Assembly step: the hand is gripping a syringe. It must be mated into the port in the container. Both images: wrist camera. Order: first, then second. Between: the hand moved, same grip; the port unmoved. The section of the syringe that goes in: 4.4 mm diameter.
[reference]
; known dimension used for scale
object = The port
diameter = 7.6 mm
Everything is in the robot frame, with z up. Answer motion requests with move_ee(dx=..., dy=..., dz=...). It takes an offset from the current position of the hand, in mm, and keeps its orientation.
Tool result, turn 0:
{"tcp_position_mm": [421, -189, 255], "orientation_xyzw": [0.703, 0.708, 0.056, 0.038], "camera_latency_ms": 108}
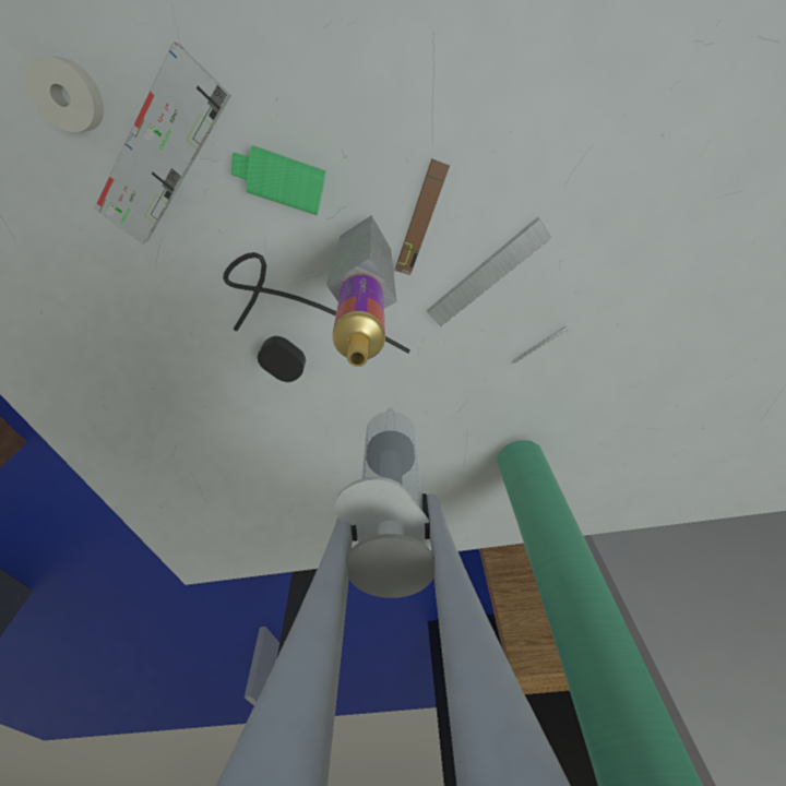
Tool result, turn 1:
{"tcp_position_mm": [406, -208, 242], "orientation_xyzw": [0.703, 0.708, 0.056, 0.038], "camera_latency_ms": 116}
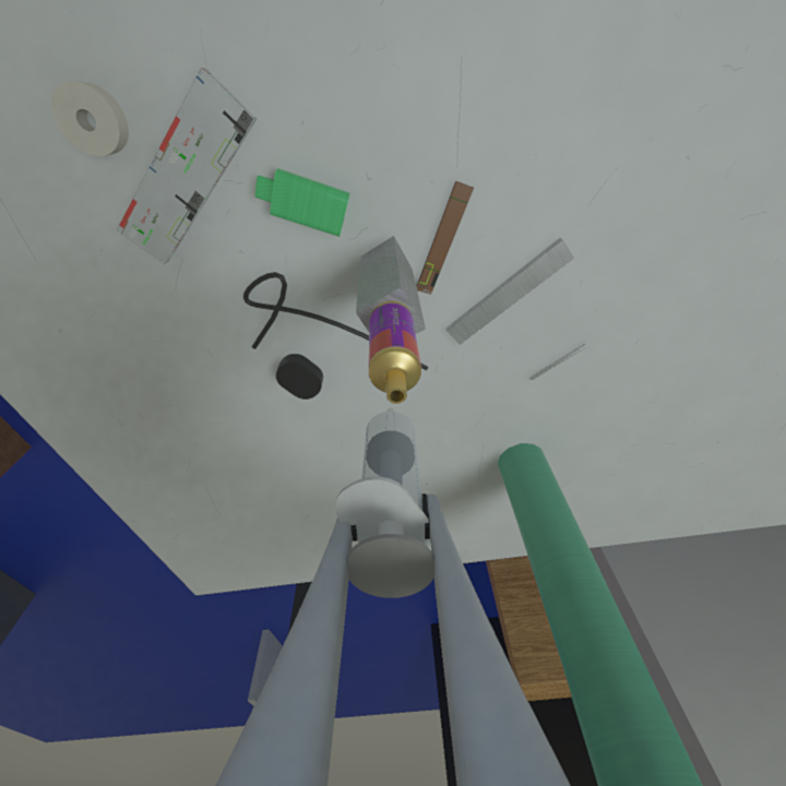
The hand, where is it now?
[406, -208, 242]
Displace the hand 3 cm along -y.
move_ee(dx=0, dy=-30, dz=0)
